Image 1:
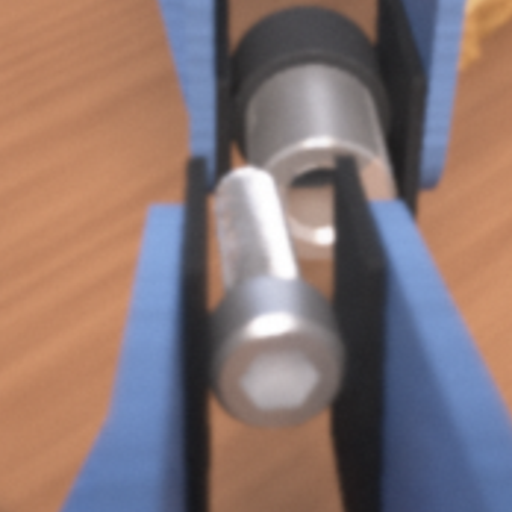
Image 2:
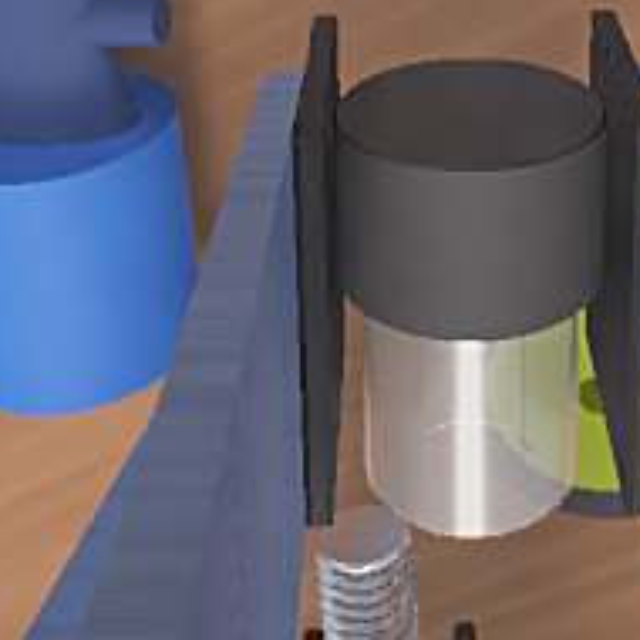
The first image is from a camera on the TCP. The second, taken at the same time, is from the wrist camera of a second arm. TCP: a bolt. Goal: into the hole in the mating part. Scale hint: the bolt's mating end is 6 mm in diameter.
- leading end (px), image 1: [247, 197]
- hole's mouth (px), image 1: [322, 203]
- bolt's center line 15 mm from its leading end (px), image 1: [266, 304]
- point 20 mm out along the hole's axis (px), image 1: [346, 365]
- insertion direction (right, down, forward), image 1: [-0.05, -0.42, 0.90]
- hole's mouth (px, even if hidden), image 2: [470, 466]
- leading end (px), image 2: [362, 533]
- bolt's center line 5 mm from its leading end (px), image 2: [369, 608]
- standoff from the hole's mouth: 2.4 mm
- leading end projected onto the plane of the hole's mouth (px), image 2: [362, 498]
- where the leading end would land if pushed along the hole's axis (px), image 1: [247, 181]
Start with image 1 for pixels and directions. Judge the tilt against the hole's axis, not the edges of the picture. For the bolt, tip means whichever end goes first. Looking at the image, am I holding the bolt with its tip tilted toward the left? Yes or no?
Yes
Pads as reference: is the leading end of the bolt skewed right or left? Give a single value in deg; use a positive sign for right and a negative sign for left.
-4
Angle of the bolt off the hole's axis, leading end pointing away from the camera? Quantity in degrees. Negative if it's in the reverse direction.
4
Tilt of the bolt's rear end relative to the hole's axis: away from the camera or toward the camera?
toward
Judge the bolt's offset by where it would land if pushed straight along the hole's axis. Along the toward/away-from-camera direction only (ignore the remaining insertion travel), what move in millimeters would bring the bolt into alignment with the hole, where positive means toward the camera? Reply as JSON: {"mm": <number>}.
{"mm": -3.2}
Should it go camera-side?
No.
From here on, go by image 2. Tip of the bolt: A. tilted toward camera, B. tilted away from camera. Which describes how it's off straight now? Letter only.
B
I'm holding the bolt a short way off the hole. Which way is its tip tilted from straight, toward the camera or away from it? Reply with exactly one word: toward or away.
away
